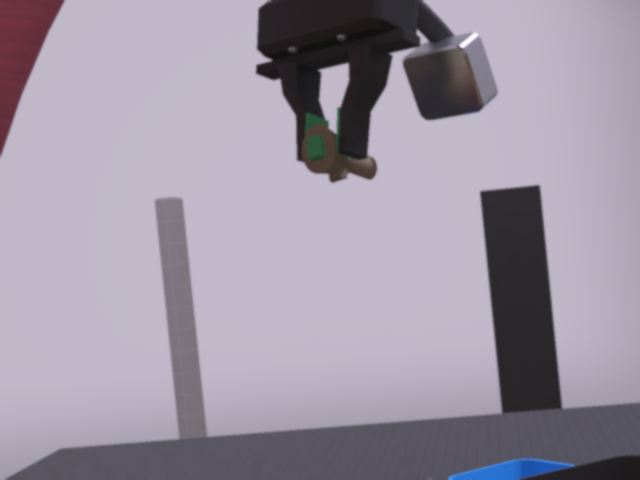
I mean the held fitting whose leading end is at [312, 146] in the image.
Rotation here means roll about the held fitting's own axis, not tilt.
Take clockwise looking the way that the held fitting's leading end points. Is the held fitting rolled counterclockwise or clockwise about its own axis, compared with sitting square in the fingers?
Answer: clockwise
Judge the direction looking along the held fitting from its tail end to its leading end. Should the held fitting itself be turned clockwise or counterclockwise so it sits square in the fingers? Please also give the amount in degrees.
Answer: counterclockwise, 10°
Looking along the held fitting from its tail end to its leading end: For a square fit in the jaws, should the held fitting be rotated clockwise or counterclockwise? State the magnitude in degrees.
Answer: counterclockwise, 10°
